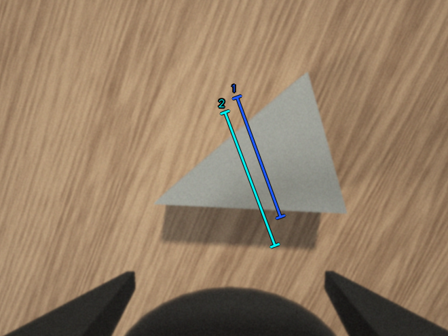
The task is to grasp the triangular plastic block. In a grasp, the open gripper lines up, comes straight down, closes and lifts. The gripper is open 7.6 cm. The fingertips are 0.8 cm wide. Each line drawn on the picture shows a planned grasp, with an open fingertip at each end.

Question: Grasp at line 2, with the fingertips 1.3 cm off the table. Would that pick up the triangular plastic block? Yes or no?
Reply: Yes
